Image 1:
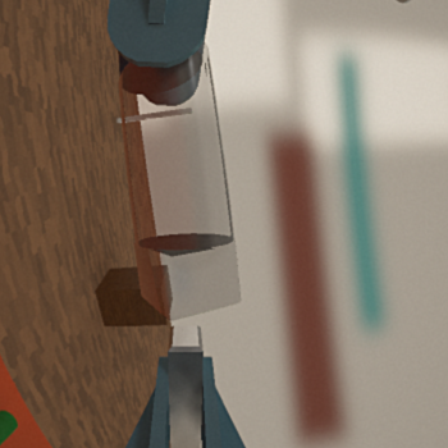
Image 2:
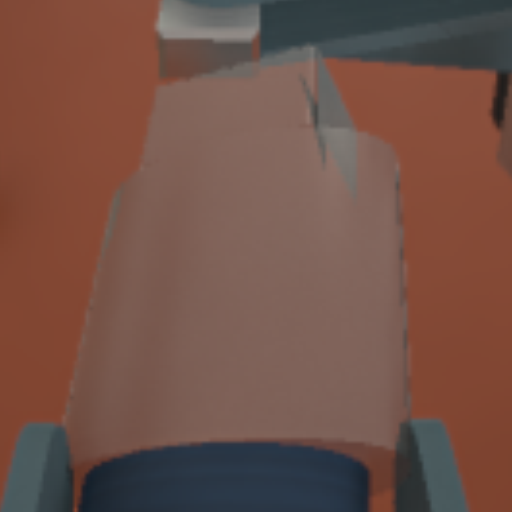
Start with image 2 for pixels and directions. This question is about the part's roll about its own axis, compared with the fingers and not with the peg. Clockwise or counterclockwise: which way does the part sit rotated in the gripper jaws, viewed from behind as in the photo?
Counterclockwise
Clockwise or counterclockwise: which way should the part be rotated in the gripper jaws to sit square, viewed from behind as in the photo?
Clockwise
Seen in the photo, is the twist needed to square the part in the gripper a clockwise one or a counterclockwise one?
It's a clockwise twist.
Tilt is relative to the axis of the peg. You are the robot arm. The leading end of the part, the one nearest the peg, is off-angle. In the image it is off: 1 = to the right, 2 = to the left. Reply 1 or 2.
1
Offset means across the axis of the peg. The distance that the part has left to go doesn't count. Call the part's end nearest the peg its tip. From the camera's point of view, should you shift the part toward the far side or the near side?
The far side
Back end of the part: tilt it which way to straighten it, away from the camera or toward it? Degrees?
Toward the camera, 7°
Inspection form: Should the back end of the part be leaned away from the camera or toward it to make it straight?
The back end should be leaned 7° toward the camera.
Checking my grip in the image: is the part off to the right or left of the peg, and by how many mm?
Right, 7.4 mm
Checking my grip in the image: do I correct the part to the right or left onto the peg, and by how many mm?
Left, 7.4 mm
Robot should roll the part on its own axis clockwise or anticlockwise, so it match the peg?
clockwise
